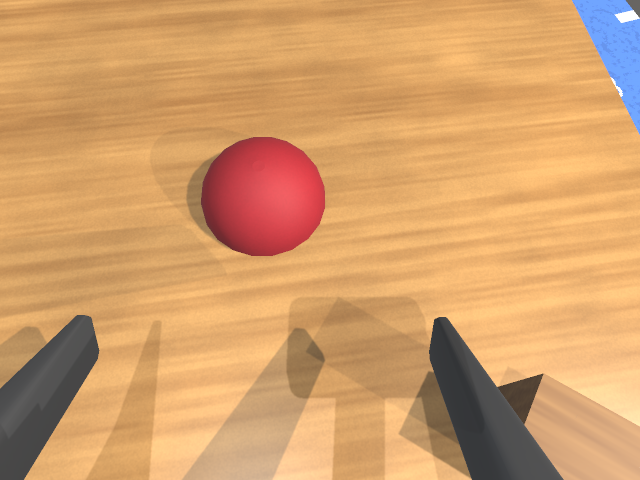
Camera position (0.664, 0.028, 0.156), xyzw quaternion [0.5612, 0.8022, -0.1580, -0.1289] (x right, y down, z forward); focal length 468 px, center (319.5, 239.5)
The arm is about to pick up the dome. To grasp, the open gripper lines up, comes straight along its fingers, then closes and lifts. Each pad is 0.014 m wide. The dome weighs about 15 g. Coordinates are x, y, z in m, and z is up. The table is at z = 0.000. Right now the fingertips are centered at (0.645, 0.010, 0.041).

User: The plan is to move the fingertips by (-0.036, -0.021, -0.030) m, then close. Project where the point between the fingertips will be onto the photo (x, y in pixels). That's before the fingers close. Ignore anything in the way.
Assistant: (254, 232)

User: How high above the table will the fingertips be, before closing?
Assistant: 0.011 m

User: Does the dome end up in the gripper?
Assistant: No

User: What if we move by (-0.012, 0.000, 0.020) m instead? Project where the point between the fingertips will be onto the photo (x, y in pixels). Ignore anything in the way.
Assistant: (278, 265)
